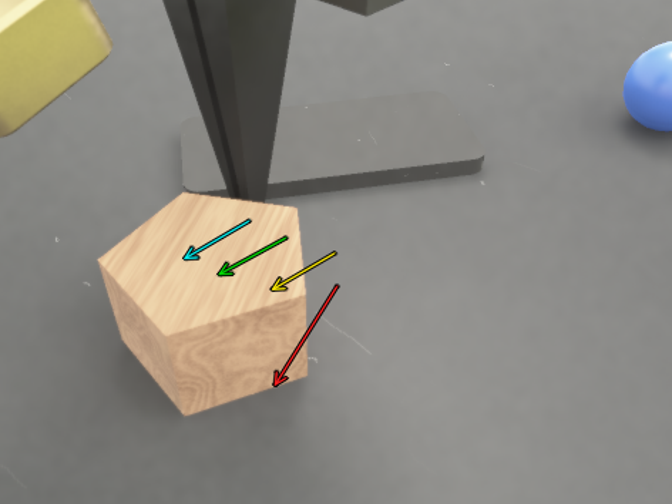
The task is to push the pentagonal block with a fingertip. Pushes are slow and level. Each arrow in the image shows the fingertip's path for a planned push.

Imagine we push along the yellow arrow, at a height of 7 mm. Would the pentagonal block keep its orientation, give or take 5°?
Yes.
